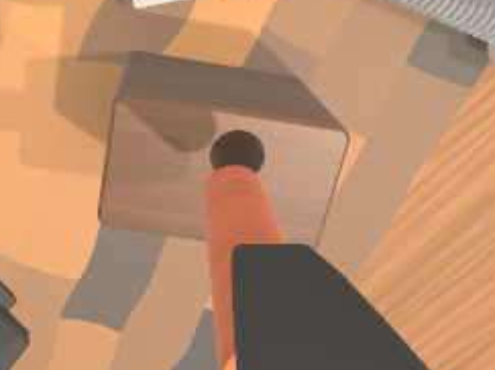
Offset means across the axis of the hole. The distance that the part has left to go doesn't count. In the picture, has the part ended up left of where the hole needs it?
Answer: Yes
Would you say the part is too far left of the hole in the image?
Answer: Yes
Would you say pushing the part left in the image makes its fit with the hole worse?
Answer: Yes
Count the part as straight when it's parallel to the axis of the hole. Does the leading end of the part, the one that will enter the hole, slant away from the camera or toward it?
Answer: away
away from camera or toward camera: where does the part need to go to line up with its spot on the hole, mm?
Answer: away from camera, 1.8 mm
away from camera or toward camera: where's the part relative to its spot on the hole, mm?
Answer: toward camera, 1.8 mm
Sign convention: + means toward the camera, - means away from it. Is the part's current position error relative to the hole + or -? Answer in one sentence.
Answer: The error is +.
